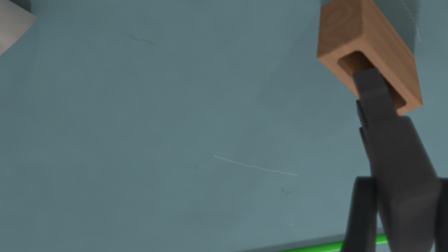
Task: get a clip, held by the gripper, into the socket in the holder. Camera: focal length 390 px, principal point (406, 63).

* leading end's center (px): (368, 102)
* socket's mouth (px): (374, 84)
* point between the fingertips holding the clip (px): (406, 184)
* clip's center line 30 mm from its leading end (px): (411, 216)
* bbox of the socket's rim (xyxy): [334, 48, 409, 114]
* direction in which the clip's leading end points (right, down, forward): [-0.34, -0.65, 0.68]
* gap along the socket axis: 11 mm
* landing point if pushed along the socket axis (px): (366, 71)

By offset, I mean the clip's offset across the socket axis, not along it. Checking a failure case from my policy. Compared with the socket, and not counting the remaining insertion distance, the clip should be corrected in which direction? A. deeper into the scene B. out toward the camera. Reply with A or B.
A

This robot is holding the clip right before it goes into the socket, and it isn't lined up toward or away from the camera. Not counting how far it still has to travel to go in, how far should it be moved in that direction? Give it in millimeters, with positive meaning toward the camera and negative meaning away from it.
-5 mm

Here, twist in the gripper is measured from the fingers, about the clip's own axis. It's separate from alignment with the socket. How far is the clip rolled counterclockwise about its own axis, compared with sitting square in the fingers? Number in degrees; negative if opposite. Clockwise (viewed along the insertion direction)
0

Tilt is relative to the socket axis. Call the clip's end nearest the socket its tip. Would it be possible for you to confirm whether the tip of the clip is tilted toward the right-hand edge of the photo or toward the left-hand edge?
It is tilted toward the left-hand edge.

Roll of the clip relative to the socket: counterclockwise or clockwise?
clockwise

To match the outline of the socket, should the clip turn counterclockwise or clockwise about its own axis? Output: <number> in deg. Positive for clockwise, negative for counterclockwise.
-29
